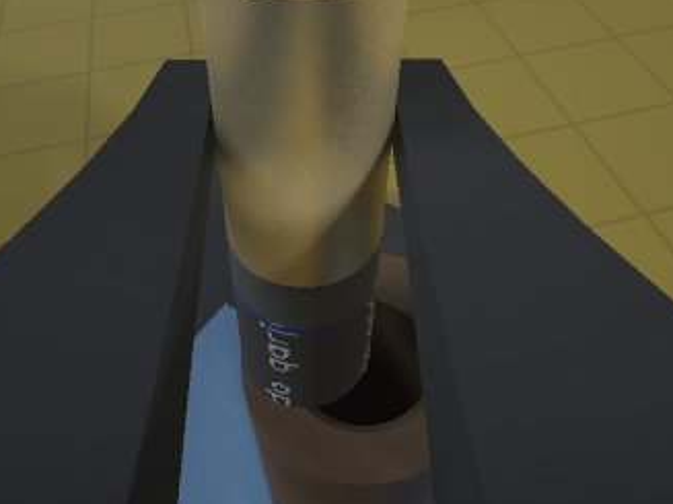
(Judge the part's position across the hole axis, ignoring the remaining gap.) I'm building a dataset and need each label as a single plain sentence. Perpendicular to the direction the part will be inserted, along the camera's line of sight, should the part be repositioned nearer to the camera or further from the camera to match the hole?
It should be repositioned further from the camera.
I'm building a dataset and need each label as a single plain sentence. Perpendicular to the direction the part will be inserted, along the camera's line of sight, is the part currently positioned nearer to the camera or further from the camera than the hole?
It is positioned nearer to the camera.
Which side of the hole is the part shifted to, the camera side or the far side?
The camera side, 1.7 mm.
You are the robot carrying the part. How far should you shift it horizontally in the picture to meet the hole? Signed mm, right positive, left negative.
+6.5 mm
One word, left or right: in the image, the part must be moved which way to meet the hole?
right
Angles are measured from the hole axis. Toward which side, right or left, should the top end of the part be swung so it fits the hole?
left
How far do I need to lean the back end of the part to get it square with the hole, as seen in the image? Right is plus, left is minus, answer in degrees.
-4°
